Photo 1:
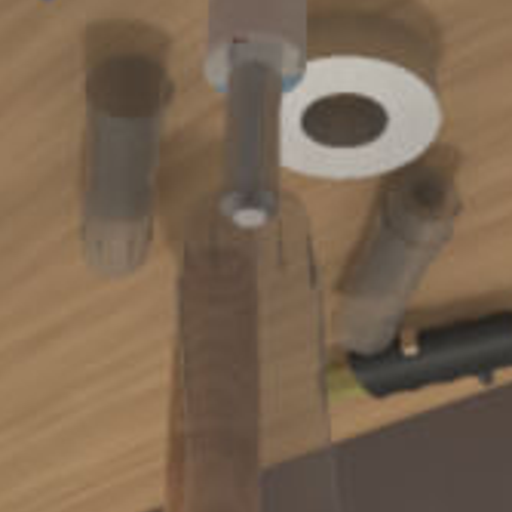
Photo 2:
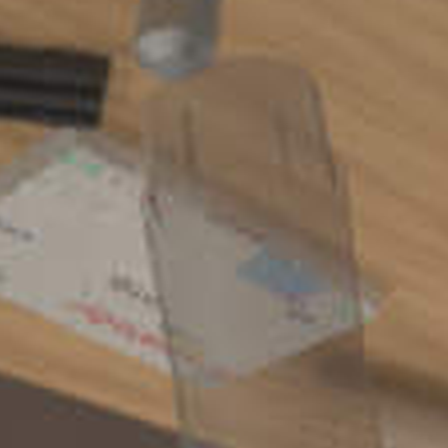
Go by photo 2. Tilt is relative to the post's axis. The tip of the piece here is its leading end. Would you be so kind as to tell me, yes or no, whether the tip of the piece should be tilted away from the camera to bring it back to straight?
Yes
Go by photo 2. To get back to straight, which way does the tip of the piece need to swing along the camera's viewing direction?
Away from the camera
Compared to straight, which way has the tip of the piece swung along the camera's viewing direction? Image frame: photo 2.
Toward the camera
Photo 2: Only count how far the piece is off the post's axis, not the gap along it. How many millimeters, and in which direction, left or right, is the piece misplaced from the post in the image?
6 mm, right
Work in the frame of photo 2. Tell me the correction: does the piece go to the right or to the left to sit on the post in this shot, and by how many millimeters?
To the left, 6 millimeters
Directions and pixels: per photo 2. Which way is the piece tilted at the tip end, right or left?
Left
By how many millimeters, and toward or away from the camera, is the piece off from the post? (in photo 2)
2 mm toward the camera.
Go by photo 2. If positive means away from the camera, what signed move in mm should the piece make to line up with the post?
+2 mm
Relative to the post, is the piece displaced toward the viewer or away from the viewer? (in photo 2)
Toward the viewer
